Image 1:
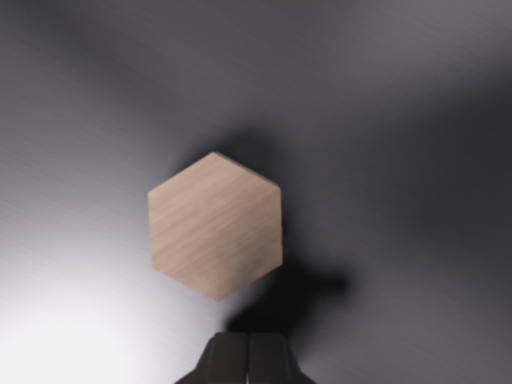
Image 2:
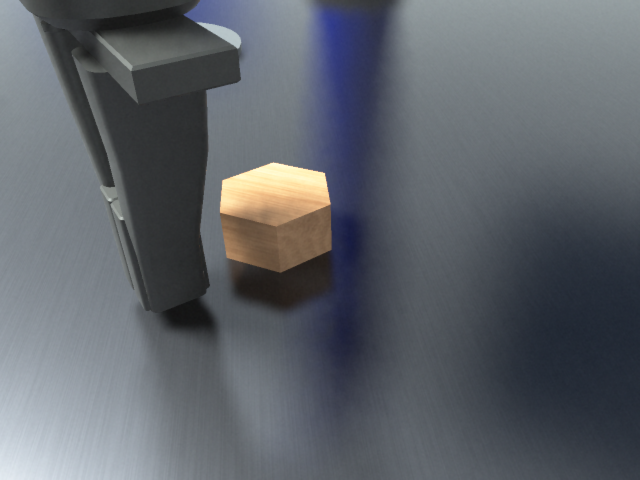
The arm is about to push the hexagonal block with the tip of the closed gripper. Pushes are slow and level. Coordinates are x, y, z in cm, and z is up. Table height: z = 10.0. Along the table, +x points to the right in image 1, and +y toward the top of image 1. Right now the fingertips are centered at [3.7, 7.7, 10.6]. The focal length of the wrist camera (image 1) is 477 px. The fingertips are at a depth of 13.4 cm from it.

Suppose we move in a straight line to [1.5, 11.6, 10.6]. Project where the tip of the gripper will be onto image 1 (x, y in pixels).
[167, 228]

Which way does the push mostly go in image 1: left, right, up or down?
up

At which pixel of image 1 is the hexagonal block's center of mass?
[218, 223]

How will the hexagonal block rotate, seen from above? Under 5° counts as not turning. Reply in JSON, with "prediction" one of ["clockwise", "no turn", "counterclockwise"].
{"prediction": "clockwise"}
